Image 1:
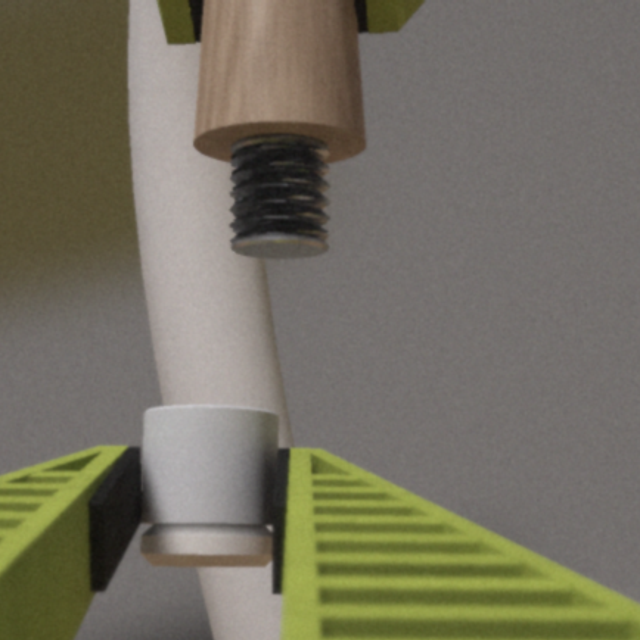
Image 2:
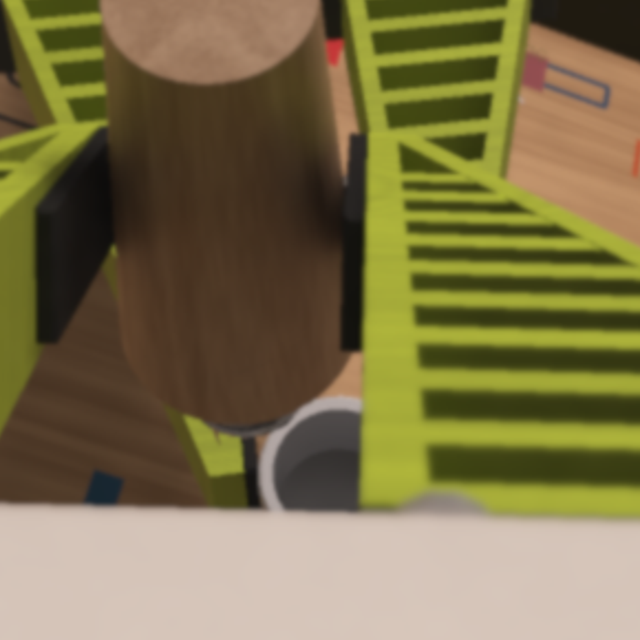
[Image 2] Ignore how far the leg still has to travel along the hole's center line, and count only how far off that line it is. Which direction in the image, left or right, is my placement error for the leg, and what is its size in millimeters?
Left, 11 mm

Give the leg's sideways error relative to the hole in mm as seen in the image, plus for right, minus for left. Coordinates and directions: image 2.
-11 mm

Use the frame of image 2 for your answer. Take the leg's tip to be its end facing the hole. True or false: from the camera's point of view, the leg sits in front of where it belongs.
False

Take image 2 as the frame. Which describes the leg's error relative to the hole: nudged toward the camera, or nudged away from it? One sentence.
It's nudged away from the camera.

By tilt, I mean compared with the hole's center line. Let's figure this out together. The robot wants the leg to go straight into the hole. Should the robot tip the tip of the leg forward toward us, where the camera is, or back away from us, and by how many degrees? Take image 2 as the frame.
Back away from us, 5.3 degrees.

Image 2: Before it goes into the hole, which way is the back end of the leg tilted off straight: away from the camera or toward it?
The back end is tilted 5.3° away from the camera.
